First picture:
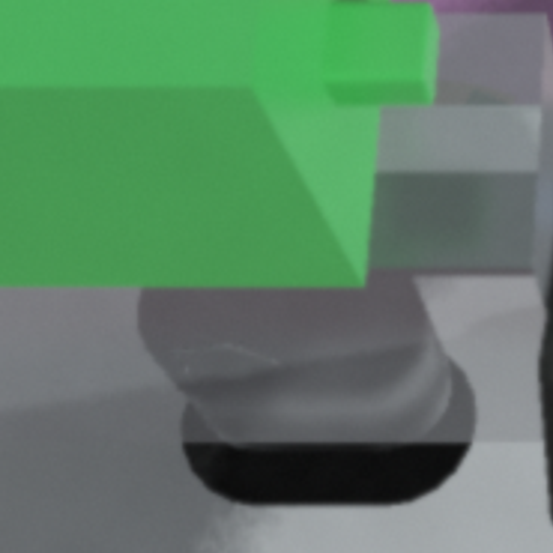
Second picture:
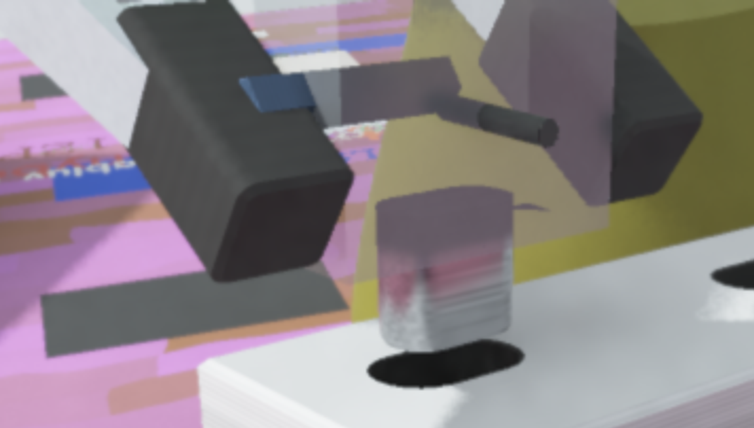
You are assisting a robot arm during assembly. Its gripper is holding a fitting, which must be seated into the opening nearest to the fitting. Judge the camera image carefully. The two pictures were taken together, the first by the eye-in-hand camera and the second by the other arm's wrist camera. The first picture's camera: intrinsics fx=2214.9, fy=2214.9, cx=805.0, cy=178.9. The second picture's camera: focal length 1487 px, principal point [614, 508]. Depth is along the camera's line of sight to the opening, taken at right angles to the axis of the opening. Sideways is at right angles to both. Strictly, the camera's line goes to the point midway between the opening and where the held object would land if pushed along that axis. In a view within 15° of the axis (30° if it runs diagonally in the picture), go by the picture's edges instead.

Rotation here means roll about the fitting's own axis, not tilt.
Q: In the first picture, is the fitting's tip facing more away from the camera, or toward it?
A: Away
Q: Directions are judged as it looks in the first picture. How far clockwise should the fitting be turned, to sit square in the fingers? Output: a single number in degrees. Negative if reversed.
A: 0.0
